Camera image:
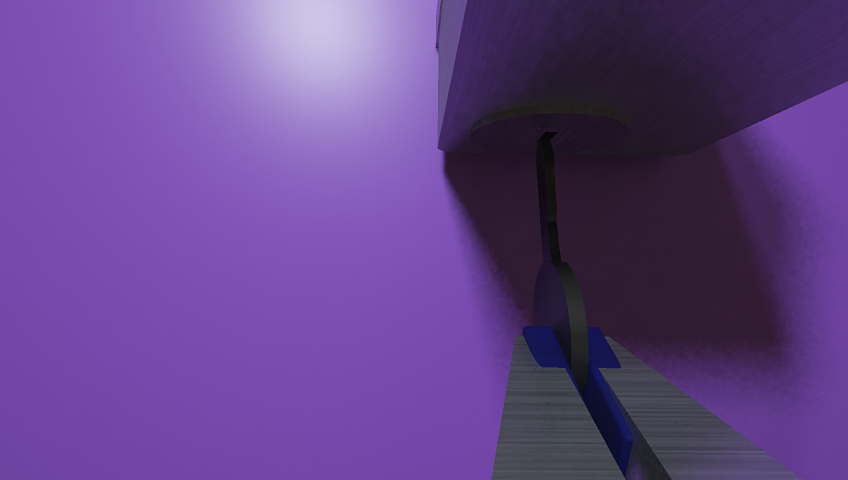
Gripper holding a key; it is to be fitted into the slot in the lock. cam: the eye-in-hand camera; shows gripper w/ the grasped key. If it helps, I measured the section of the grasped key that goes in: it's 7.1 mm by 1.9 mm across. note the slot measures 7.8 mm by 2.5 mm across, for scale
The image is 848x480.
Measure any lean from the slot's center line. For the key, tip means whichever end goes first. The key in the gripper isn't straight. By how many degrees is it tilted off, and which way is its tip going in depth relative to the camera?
4°, tip away from the camera
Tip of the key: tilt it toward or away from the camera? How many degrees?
Toward, 4°
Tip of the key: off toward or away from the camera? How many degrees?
Away, 4°
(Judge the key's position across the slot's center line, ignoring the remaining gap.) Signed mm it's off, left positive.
0.7 mm
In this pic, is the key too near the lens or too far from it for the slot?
Too near
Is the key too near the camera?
Yes
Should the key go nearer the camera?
No
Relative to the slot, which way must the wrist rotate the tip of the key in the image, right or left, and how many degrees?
Right, 4 degrees
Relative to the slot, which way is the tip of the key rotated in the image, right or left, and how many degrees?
Left, 4 degrees
